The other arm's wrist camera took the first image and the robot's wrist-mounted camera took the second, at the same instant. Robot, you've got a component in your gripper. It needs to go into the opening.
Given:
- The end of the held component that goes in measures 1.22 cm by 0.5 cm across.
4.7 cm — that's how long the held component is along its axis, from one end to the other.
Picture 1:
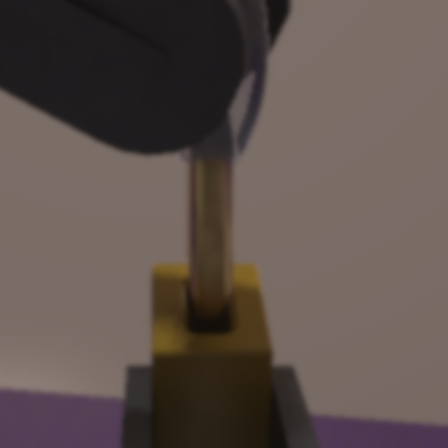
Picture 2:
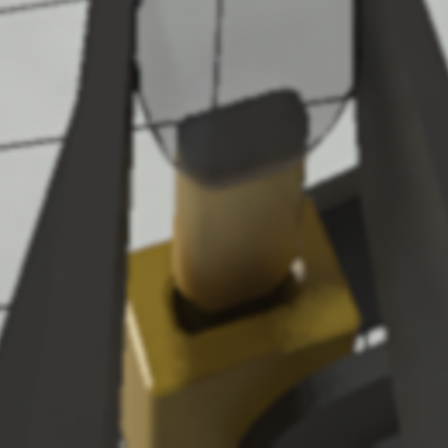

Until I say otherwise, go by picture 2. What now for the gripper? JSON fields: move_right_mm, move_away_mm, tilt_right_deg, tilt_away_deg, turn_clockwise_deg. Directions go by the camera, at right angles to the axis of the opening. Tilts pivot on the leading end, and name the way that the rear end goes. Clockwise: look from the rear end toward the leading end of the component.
{"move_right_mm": 0.0, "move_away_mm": -0.1, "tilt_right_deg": 0, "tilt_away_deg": 0, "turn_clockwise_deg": 0}

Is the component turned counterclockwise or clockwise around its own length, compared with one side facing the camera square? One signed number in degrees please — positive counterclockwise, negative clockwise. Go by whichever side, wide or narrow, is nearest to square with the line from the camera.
22

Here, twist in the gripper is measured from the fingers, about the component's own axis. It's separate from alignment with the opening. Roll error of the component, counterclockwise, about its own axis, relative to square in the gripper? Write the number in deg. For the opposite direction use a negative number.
18
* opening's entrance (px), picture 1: (208, 303)
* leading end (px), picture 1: (208, 302)
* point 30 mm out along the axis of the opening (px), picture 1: (210, 64)
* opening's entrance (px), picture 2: (235, 288)
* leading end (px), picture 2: (235, 286)
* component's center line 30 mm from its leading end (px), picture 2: (246, 66)
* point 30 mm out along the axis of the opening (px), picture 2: (245, 68)
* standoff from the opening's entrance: 0.2 mm
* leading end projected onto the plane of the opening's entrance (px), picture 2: (234, 287)
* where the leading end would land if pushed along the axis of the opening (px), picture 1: (208, 303)

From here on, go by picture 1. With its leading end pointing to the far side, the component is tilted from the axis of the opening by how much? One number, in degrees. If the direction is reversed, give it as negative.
0
